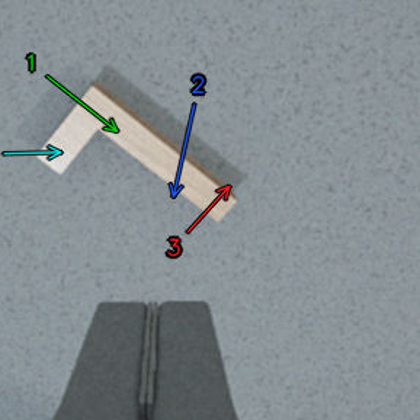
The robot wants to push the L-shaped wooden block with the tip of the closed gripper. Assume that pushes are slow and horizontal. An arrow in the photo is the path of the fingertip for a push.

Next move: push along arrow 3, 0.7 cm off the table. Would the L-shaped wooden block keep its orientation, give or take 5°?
No.
